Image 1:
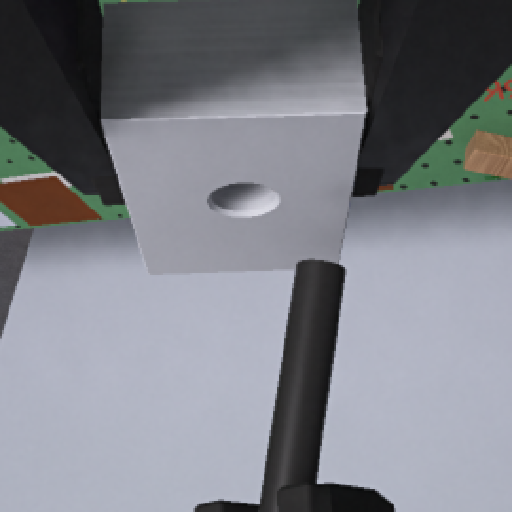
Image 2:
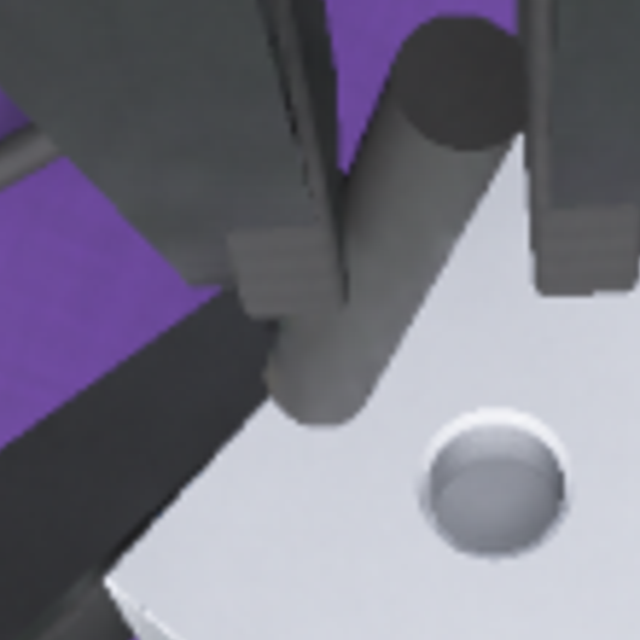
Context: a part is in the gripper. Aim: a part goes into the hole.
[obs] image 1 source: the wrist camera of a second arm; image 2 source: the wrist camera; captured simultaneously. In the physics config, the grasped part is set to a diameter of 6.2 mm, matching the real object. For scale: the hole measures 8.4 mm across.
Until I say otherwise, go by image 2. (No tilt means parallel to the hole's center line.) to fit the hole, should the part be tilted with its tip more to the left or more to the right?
right
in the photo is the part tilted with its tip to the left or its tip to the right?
left
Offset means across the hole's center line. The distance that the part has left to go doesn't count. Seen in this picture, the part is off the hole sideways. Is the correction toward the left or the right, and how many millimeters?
Toward the right, 9 mm
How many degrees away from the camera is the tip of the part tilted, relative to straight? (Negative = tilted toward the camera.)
4°
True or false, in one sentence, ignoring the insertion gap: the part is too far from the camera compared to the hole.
True, it is too far from the camera.
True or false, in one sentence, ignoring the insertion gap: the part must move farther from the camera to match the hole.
False, it must not move farther from the camera.
